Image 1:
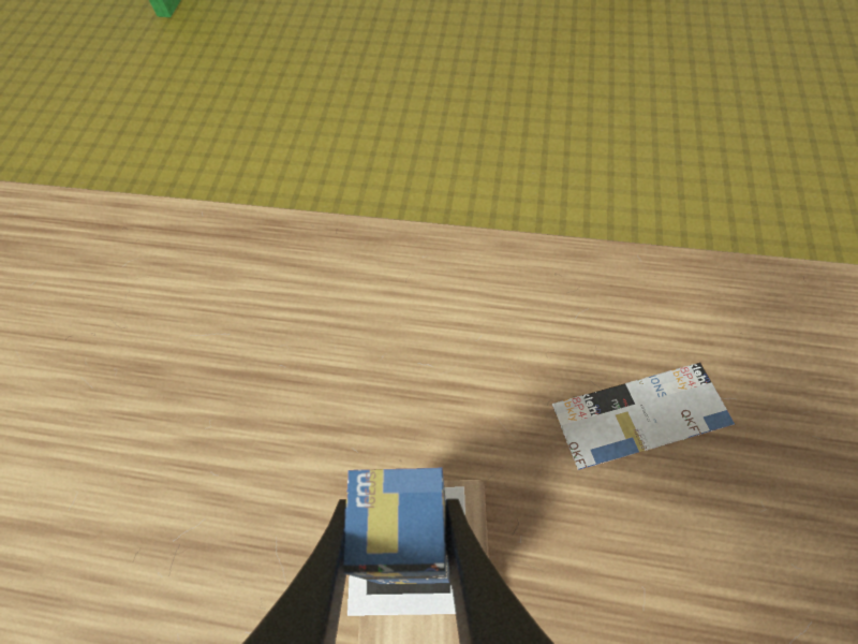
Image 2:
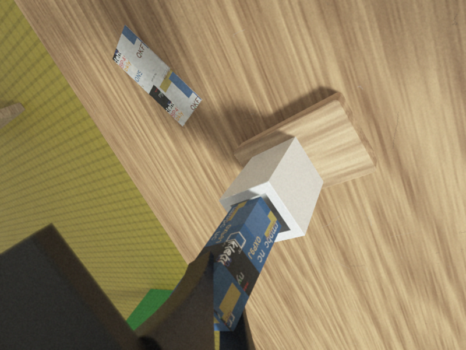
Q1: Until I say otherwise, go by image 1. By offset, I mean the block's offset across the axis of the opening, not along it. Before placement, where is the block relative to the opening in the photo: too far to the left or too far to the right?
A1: It's too far to the right.

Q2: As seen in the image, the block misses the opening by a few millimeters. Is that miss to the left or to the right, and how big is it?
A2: To the right, 2.3 mm

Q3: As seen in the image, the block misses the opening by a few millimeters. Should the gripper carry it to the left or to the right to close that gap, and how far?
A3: To the left, 2.3 mm
